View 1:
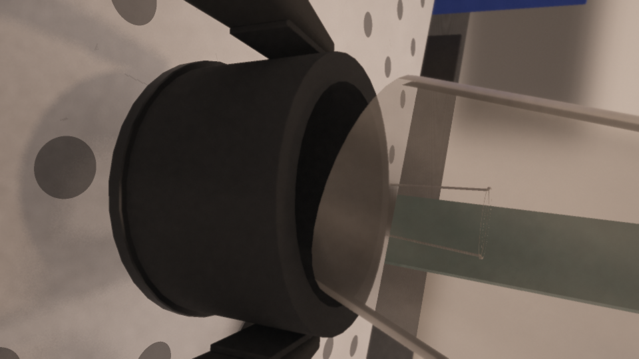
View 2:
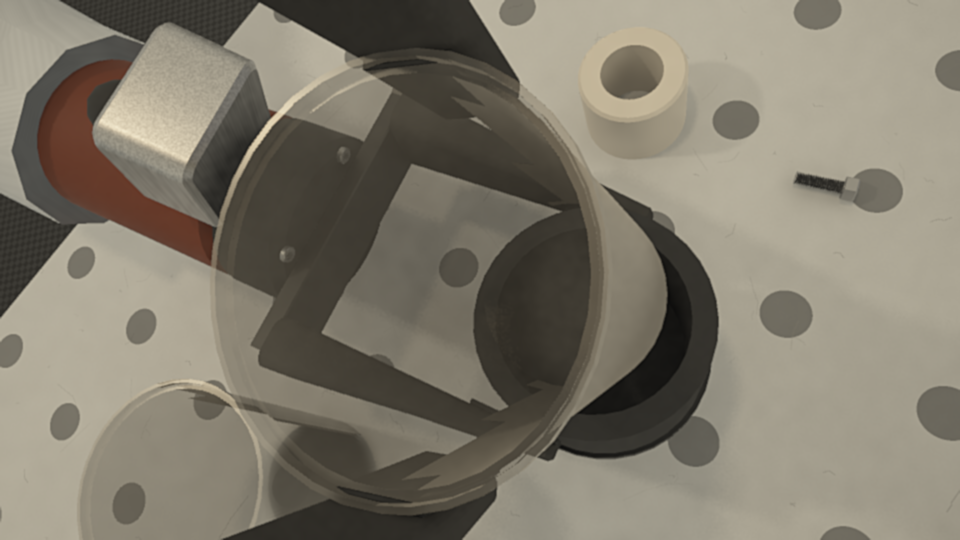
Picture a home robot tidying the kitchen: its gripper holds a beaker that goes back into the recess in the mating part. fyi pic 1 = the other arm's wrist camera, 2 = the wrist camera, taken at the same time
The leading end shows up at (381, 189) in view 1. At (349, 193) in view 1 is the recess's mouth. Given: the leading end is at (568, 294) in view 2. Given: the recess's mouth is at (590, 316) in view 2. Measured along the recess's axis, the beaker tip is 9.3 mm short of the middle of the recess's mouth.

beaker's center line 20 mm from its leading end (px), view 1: (476, 228)
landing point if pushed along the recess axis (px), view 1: (339, 188)
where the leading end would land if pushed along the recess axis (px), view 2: (572, 305)
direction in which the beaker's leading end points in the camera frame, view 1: [-0.80, -0.34, 0.49]
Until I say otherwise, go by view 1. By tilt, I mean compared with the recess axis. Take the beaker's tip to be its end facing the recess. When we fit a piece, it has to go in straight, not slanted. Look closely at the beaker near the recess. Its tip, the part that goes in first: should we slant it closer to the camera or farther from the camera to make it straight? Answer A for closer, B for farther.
A
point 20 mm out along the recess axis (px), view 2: (583, 291)
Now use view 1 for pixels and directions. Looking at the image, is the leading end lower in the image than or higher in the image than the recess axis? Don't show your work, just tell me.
higher
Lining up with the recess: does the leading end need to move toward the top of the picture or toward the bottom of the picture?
down
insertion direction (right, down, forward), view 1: [-0.90, -0.02, 0.44]
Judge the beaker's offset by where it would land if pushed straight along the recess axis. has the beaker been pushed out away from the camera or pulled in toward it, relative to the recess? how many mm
pulled in toward the camera, 5.4 mm
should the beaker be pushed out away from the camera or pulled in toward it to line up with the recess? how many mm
pushed out away from the camera, 5.4 mm
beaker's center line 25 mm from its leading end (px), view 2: (534, 291)
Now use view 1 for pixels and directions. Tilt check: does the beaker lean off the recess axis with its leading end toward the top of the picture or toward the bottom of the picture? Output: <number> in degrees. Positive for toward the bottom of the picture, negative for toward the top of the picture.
-19.0
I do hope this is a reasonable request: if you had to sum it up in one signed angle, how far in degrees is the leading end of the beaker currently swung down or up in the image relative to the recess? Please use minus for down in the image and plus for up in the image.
+19.0°
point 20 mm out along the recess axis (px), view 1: (438, 197)
